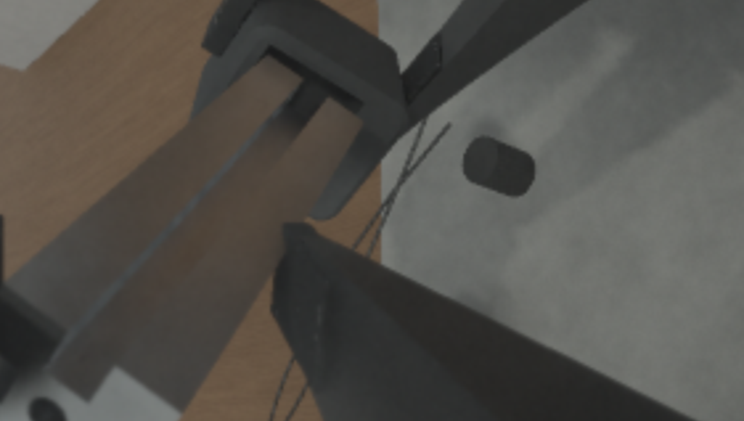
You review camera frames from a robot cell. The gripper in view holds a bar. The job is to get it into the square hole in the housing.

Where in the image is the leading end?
[286, 132]
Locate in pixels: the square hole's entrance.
[287, 116]
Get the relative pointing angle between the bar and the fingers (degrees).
27
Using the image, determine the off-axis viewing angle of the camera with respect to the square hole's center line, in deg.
26
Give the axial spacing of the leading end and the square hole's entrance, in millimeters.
10
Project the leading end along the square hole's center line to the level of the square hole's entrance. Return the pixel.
[287, 116]
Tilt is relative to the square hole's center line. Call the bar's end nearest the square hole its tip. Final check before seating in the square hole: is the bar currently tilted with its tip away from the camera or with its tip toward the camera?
It is tilted with its tip 9° away from the camera.
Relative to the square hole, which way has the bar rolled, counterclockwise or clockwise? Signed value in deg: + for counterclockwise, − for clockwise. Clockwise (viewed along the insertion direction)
+2
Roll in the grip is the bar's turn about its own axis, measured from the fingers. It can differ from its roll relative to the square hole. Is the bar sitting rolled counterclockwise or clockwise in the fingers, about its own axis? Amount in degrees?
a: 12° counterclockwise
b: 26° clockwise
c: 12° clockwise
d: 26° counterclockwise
b
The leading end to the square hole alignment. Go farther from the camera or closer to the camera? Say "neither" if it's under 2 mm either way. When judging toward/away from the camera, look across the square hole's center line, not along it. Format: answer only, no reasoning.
neither
